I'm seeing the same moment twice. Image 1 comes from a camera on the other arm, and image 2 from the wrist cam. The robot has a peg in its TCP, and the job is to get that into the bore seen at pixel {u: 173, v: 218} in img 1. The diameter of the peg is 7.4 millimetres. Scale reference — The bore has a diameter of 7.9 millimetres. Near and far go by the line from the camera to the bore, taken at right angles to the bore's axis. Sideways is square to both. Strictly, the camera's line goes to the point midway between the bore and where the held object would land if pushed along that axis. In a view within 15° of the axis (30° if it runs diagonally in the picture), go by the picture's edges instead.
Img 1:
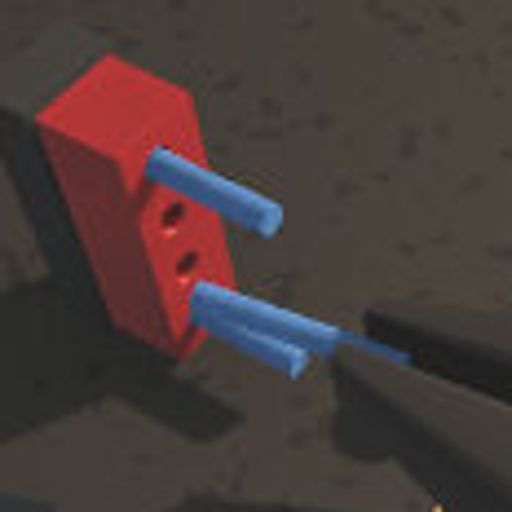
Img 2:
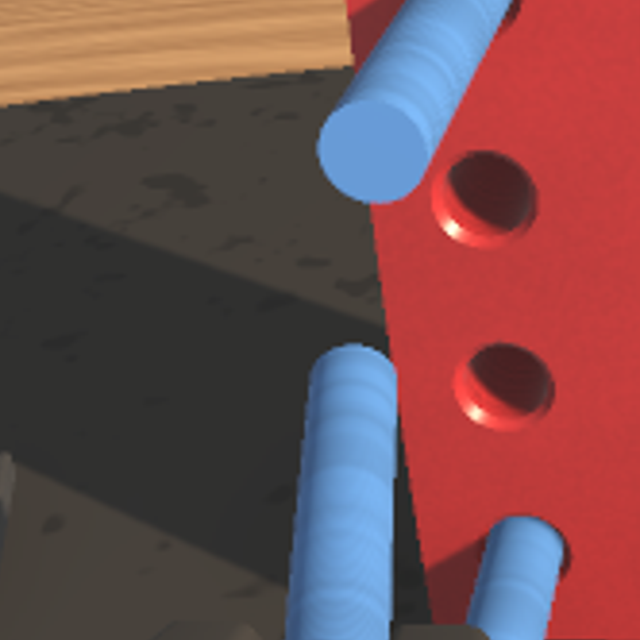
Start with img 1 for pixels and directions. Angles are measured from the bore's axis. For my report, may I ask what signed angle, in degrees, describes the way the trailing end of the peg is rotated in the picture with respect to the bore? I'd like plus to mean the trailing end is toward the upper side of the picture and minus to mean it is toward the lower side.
+7.5°

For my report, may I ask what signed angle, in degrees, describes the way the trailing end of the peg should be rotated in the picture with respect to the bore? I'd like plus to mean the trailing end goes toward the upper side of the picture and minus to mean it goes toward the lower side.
-7.5°

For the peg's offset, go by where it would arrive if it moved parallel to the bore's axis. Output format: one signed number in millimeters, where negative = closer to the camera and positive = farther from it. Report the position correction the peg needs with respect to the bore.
-4

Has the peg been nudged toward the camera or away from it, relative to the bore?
Away from it

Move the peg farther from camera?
No

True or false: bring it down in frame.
False

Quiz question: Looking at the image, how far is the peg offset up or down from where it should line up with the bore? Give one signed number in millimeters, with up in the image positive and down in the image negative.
-14 mm

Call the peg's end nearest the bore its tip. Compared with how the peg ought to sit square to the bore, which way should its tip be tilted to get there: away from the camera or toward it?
Away from the camera

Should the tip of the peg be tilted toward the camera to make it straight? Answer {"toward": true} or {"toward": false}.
{"toward": false}

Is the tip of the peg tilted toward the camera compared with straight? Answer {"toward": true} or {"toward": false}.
{"toward": true}
